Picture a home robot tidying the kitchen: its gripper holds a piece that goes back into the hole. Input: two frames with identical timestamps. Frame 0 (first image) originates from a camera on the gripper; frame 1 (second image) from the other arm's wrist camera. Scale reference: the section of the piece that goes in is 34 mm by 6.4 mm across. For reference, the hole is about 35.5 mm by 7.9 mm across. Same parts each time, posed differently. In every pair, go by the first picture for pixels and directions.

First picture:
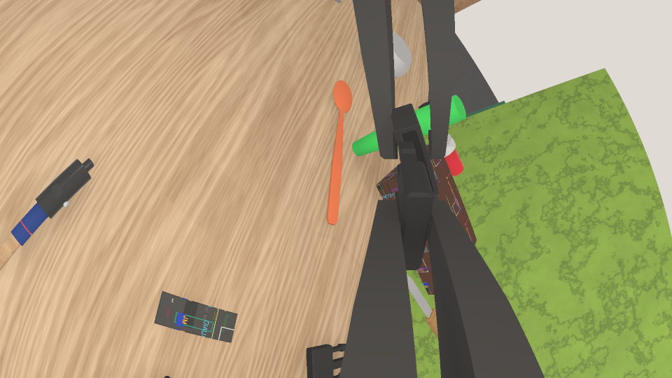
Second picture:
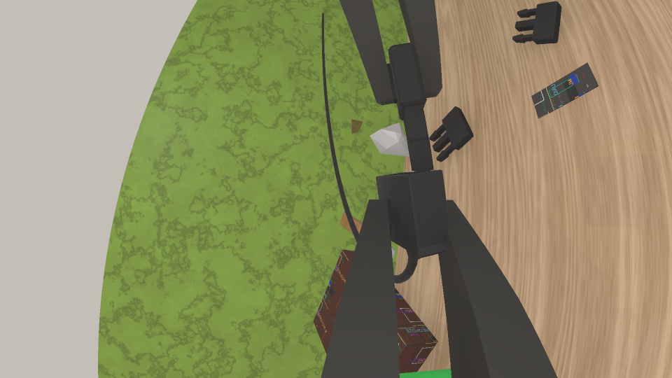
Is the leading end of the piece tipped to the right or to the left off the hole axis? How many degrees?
0 deg
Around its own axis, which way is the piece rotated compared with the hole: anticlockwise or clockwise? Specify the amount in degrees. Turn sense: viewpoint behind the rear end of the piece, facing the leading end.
clockwise, 20 deg
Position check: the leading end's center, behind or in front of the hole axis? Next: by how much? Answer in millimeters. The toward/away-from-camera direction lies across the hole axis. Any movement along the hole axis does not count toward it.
behind, 1.2 mm
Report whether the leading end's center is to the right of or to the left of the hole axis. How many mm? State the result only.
left, 7.3 mm
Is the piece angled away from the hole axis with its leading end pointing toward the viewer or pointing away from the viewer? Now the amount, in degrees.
0 deg
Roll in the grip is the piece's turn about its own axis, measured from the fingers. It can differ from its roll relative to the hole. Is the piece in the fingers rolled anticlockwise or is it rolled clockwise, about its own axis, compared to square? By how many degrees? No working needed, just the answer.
0 deg
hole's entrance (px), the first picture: (418, 165)
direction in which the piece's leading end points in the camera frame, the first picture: [0.08, -0.58, 0.81]

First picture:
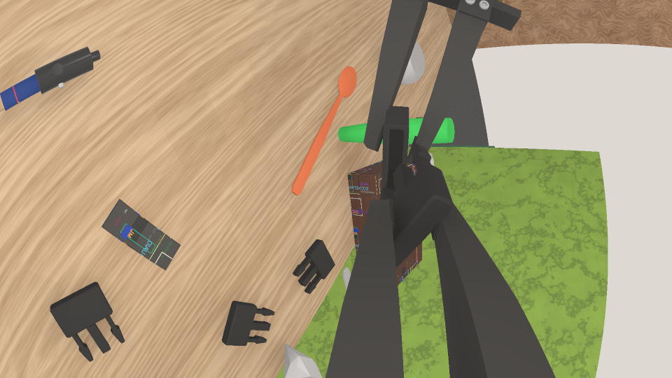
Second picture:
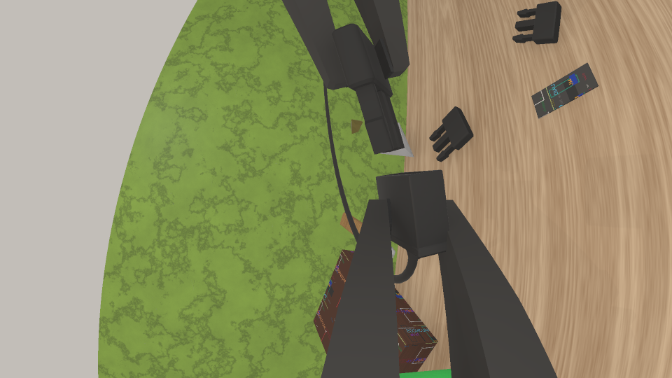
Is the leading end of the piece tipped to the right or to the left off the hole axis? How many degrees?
left, 7 deg
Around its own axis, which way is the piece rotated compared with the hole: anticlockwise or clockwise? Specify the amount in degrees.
clockwise, 29 deg
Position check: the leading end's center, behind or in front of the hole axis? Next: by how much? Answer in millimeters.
in front, 1.0 mm
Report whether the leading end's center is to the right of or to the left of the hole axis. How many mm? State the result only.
right, 4.0 mm
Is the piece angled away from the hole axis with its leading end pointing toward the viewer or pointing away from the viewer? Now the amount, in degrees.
toward, 1 deg
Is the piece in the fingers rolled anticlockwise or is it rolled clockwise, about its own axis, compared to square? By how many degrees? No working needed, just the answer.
clockwise, 29 deg
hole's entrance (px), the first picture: (394, 162)
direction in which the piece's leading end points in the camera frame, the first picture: [0.08, -0.58, 0.81]

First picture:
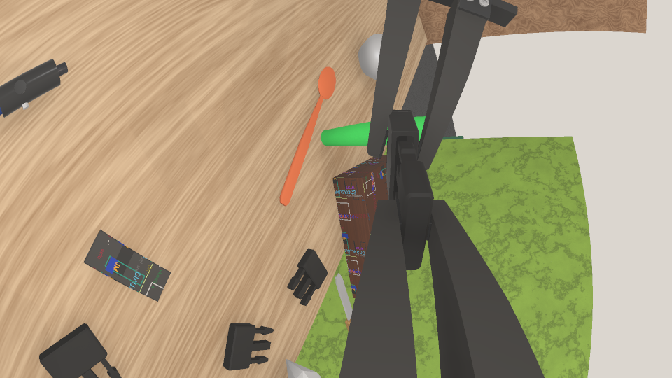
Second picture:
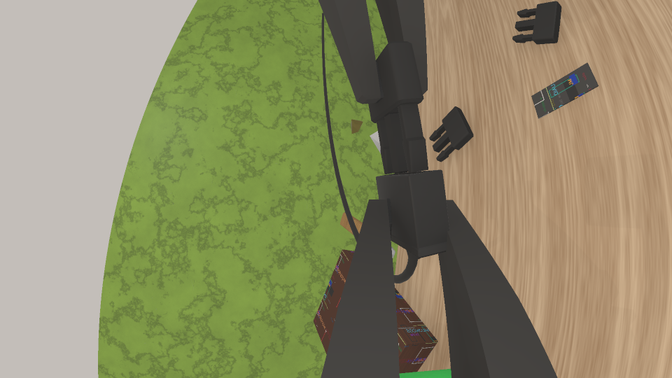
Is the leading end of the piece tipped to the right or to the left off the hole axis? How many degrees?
0 deg
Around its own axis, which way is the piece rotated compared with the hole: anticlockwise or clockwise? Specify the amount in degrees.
0 deg
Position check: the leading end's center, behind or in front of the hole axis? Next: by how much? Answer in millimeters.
0.0 mm
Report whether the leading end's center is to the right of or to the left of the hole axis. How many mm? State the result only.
0.0 mm
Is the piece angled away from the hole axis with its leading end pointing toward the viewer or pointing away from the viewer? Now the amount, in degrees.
0 deg
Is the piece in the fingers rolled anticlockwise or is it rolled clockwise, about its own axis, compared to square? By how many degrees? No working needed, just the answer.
0 deg
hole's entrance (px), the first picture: (403, 170)
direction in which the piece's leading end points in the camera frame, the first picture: [0.08, -0.58, 0.81]

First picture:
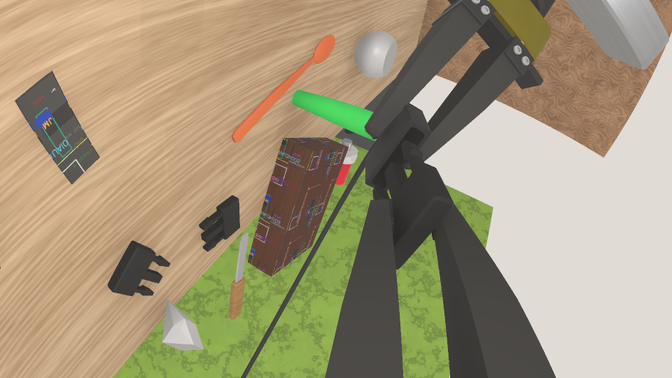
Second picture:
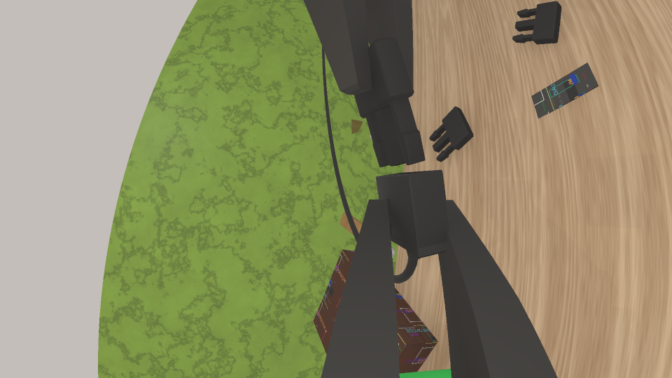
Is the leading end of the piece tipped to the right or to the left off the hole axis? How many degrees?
left, 7 deg
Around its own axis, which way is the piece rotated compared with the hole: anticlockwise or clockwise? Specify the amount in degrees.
anticlockwise, 4 deg
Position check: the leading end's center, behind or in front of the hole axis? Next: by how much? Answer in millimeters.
behind, 2.5 mm
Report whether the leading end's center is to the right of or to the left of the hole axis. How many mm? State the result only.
left, 2.4 mm
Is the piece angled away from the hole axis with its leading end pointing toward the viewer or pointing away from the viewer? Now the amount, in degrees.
toward, 3 deg
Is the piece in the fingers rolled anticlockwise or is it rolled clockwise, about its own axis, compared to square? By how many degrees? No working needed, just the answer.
clockwise, 27 deg
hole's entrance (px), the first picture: (397, 159)
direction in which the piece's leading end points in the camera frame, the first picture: [-0.04, -0.61, 0.79]
